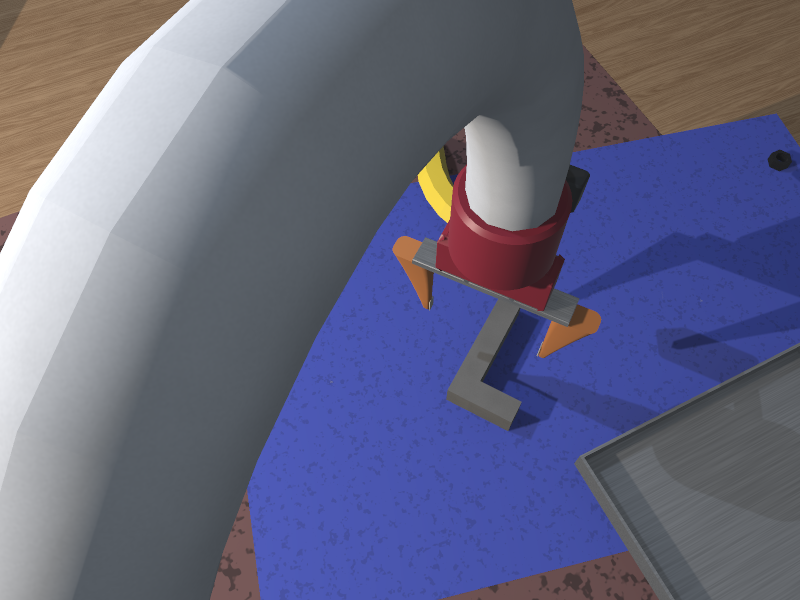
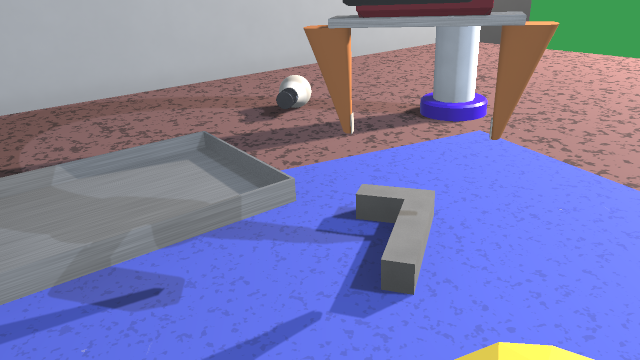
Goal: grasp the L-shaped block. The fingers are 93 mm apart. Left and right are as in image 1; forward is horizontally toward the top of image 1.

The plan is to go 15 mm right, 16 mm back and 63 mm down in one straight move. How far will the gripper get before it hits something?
All the way
